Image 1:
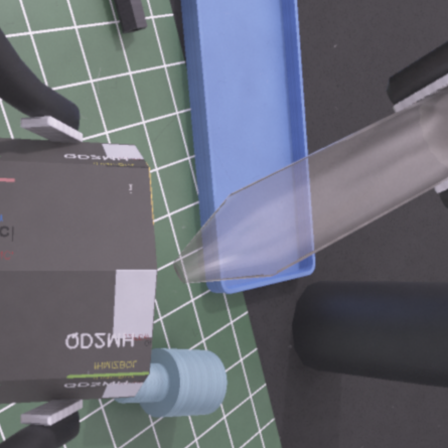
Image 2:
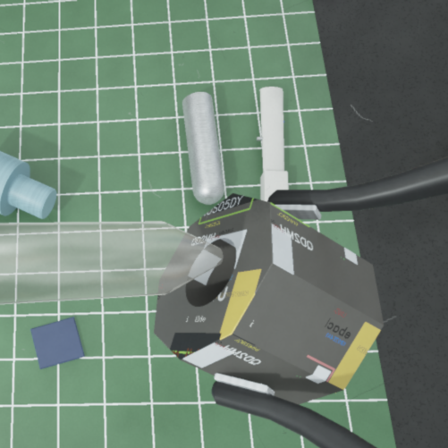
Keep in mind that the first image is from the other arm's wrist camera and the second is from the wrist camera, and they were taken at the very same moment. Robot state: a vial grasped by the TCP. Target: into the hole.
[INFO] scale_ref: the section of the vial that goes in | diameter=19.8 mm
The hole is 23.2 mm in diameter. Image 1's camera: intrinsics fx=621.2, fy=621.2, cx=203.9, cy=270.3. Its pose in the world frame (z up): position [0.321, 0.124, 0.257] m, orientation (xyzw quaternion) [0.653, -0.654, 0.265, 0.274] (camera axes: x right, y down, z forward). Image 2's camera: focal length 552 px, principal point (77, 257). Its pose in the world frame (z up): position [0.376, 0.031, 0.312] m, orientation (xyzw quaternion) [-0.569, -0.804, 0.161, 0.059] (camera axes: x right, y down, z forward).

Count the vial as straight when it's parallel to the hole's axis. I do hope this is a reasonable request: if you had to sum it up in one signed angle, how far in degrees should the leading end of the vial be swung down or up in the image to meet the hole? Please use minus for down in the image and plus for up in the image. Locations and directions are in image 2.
-26°

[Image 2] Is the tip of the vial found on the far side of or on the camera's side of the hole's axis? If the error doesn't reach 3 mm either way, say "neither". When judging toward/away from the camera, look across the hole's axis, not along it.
camera's side

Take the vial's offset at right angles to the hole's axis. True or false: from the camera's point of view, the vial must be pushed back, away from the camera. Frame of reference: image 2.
True
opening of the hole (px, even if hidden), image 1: (135, 271)
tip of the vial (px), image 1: (179, 272)
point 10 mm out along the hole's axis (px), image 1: (179, 271)
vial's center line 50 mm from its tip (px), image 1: (366, 175)
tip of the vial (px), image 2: (217, 256)
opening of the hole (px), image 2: (209, 271)
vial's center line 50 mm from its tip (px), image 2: (47, 262)
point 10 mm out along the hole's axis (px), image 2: (184, 258)
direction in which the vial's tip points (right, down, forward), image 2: [0.94, -0.03, 0.34]
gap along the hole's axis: 7.2 mm
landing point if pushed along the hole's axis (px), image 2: (237, 266)
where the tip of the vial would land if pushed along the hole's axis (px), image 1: (144, 272)

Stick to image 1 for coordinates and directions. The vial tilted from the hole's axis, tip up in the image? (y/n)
no
